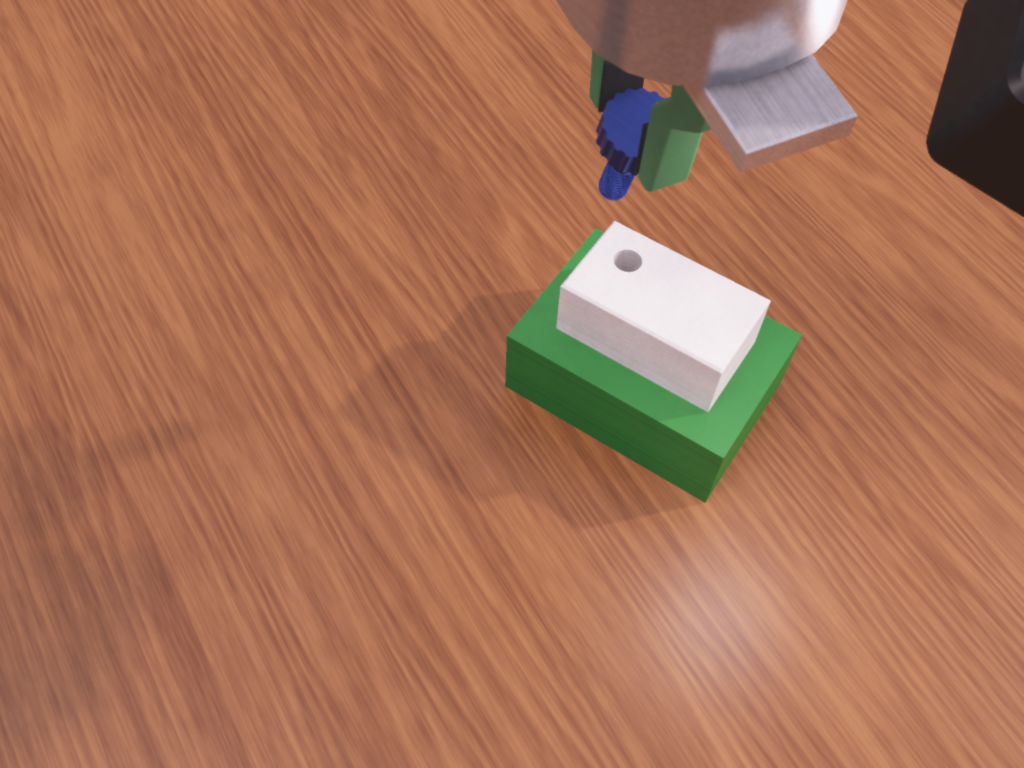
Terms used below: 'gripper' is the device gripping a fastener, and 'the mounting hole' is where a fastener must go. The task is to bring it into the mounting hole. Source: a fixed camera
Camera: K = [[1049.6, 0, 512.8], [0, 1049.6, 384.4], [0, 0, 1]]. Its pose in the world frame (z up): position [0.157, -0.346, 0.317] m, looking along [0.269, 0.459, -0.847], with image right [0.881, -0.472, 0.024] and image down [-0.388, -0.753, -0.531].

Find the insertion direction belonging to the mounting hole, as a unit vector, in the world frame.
[0.00, 0.00, -1.00]

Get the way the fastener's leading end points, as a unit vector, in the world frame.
[0.03, 0.28, -0.96]

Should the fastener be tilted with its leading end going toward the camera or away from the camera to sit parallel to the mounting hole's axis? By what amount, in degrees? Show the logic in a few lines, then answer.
If it were straight, the fastener would be seen about 43° from end-on
It's seen about 30° from end-on
Its tail end leans 43 - 30 = 13° toward the camera, so its leading end points away from the camera
Final answer: 13° toward

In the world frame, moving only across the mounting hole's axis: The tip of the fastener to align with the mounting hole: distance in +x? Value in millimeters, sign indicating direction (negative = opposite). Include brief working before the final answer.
Move right ≈ 7.5 mm, along [0.78, -0.62, 0.00]
Move away from the camera ≈ 6.1 mm, along [0.62, 0.78, 0.00]
x: 7.5 × 0.78 + 6.1 × 0.62 = 9.6 mm
Final answer: 9.6

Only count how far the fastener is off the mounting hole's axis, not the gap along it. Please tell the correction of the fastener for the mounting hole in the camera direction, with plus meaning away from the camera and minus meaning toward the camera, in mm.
+6.1 mm

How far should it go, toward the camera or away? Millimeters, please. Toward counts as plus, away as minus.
-6.1 mm

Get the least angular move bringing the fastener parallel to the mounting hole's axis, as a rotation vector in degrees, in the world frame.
[-16, 2, 0]

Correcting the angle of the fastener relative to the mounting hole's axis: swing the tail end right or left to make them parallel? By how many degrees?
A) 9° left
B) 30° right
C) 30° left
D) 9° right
A

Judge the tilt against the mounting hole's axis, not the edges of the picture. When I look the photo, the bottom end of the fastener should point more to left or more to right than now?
right
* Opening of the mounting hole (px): x=627, y=260
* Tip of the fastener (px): x=612, y=187
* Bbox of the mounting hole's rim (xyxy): [613, 249, 642, 272]
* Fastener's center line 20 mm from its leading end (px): x=630, y=149
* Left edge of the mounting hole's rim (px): x=613, y=258
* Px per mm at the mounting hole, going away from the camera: 2.7
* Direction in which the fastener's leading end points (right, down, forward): [-0.13, 0.29, 0.95]
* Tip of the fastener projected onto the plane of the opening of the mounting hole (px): x=599, y=272
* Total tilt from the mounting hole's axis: 16°
